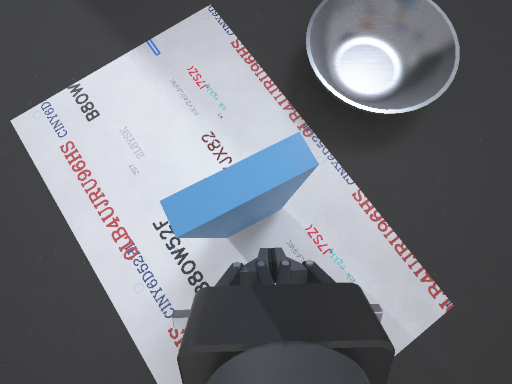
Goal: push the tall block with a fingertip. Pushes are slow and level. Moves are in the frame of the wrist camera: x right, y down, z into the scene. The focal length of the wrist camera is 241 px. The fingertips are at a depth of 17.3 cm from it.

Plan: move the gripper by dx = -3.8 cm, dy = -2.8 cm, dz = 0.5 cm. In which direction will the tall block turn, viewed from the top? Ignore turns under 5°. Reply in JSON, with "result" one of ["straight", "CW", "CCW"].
{"result": "CW"}

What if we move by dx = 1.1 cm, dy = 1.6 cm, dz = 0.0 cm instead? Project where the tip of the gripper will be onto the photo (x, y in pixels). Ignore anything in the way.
(285, 281)

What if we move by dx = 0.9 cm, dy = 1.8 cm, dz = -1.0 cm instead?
(285, 289)

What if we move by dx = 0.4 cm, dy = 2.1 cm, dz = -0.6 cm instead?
(276, 290)

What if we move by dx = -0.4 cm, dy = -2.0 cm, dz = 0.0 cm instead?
(265, 231)

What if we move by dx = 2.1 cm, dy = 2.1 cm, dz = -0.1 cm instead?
(300, 288)
